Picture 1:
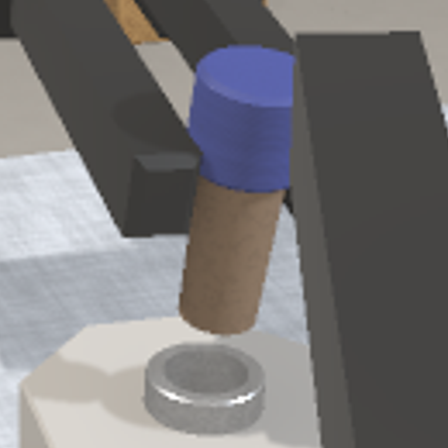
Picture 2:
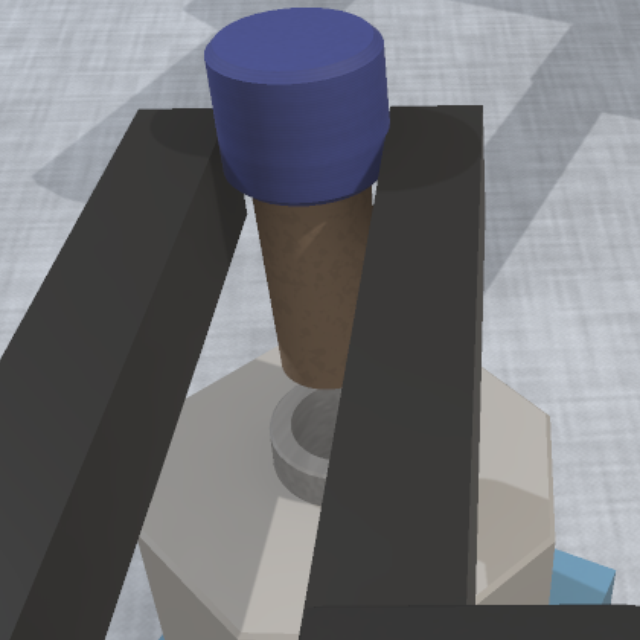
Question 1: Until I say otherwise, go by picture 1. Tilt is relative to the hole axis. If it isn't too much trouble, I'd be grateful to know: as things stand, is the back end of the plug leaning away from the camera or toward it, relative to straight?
Toward
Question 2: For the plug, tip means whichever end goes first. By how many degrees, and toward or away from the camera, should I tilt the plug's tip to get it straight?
4.2 degrees, toward the camera.
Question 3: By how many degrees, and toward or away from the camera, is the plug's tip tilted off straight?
4.2 degrees, away from the camera.
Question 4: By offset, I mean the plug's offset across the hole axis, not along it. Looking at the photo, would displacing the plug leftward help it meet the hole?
Yes
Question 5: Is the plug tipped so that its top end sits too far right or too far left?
right
